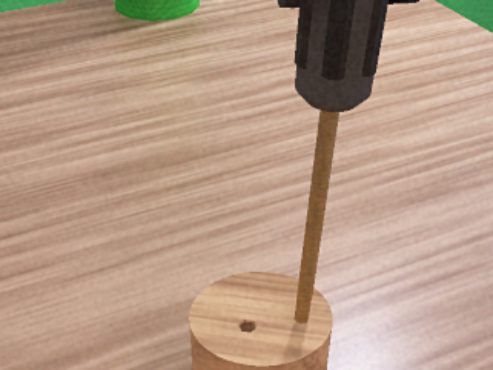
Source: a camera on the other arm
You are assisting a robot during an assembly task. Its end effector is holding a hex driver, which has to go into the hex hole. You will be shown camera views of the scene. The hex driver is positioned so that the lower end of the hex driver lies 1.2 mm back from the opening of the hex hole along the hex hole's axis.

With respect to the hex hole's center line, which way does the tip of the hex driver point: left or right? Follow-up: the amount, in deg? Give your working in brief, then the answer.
Tip at (301, 319)
50 mm back along its center line: (318, 191)
If it were straight, that would be at (312, 190)
The difference has a component of 6.6 px right
At about 3.33 px/mm, that's 6.6 / 3.33 = 2.0 mm
Its back end leans asin(2.0 / 50) = 2° that way, so its tip points left
Final answer: left, 2°
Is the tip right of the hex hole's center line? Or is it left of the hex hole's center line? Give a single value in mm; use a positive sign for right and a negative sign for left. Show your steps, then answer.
Tip at (301, 319), hex hole at (247, 326)
Gap along the axis ≈ 1.2 mm
Pushed straight in, it lands at (301, 322)
Its miss has a component of 53.6 px right
Scale that way ≈ 2.83 px/mm
Offset = 53.6 / 2.83 = 18.9 mm
Final answer: 18.9
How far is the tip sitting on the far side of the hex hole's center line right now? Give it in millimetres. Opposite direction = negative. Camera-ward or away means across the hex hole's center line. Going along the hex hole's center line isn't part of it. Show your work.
Tip at (301, 319), hex hole at (247, 326)
Gap along the axis ≈ 1.2 mm
Pushed straight in, it lands at (301, 322)
Its miss has a component of 6.1 px away from the camera
Scale that way ≈ 1.87 px/mm
Offset = 6.1 / 1.87 = 3.3 mm
Final answer: 3.3
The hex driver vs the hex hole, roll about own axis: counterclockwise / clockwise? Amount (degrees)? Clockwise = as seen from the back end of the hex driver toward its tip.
Hard to tell from this view: probably between 3° counterclockwise and 39° counterclockwise. A closer look or another angle would help.
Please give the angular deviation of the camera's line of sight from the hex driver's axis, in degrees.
50°
